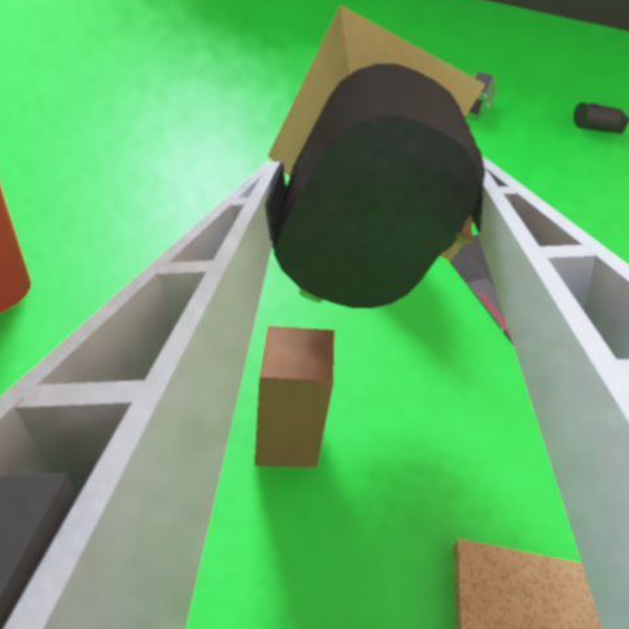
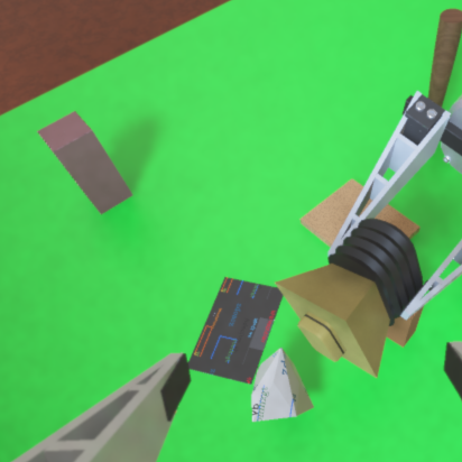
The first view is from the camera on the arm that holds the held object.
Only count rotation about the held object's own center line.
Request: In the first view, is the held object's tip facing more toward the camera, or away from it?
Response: away

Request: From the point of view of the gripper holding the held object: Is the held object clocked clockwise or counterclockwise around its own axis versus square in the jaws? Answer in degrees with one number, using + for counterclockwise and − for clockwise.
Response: -30

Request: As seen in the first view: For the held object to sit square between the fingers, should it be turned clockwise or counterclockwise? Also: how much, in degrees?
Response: counterclockwise, 30°
